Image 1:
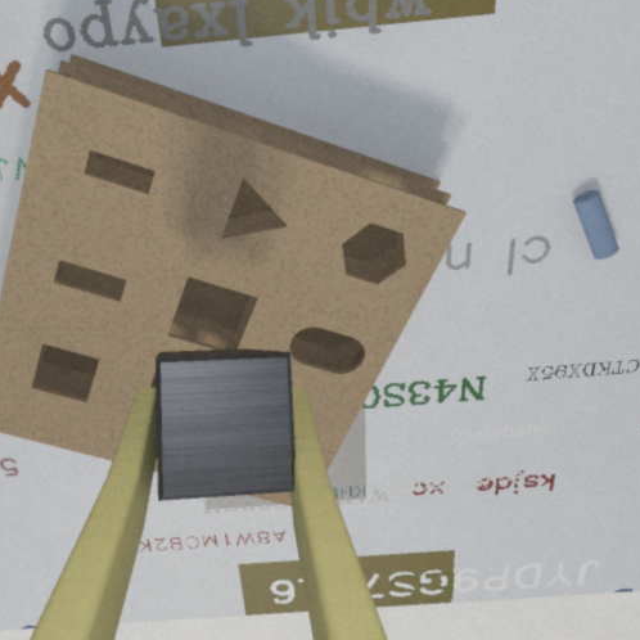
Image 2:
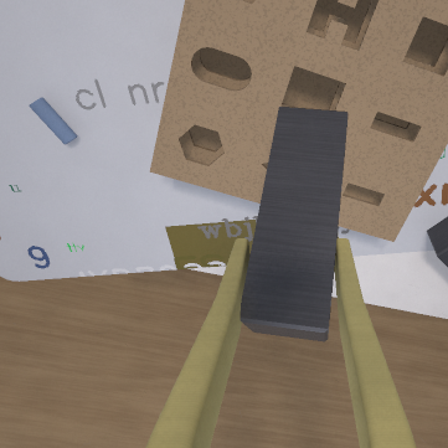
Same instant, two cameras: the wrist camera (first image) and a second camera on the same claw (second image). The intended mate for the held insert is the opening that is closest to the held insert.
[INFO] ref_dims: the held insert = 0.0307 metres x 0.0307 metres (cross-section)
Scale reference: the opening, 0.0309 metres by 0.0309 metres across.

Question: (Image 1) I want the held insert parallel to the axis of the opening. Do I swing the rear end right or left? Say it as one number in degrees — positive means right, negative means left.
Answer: -3.8
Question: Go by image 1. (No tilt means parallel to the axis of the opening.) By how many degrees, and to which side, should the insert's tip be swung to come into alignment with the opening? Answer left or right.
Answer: 3.8 degrees, right
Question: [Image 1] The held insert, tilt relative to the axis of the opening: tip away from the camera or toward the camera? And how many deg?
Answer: Away, 34.5 degrees
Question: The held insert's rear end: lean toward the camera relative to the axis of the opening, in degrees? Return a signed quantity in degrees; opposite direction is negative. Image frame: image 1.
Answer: +34.5
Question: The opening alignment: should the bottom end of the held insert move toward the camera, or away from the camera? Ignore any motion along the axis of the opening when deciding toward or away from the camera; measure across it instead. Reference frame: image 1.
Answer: Toward
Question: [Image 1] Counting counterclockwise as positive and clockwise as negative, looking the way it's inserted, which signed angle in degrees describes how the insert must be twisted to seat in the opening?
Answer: -19.1°
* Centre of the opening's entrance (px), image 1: (212, 317)
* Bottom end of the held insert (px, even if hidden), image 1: (203, 392)
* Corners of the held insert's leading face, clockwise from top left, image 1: (163, 355), (240, 351), (243, 430), (164, 435)
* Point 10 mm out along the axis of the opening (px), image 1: (211, 329)
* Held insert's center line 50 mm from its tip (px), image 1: (213, 406)
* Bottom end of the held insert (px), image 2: (314, 126)
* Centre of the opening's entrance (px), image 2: (311, 99)
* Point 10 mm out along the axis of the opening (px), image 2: (311, 105)
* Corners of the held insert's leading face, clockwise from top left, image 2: (282, 106), (345, 111), (343, 144), (287, 139)
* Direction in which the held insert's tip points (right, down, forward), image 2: [0.12, -0.86, 0.50]
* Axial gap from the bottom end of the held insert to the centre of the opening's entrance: 47 mm
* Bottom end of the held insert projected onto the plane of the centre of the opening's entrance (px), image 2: (313, 94)
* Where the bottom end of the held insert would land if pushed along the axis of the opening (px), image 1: (209, 322)
